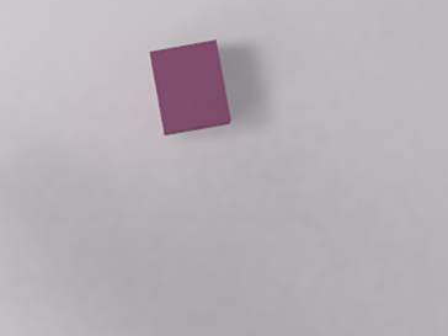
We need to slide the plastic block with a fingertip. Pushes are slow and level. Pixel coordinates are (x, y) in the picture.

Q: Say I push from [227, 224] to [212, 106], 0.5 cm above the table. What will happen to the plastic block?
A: It slides, and turns counterclockwise by about 15° (seen from above).

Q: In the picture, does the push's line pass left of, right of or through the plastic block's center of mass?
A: Right of it

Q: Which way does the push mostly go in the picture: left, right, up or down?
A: up
